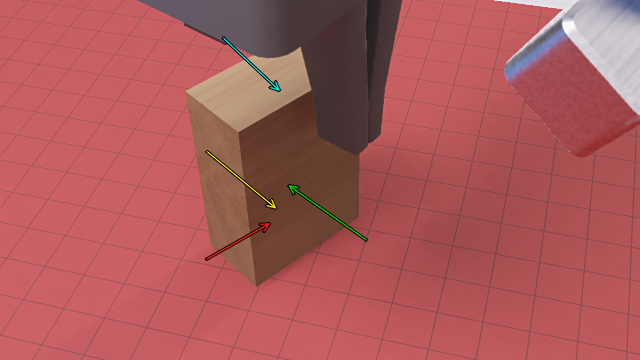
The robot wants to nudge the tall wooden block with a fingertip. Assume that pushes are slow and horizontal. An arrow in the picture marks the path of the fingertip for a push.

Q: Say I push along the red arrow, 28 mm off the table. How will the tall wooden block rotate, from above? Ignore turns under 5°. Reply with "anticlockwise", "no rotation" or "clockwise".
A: anticlockwise
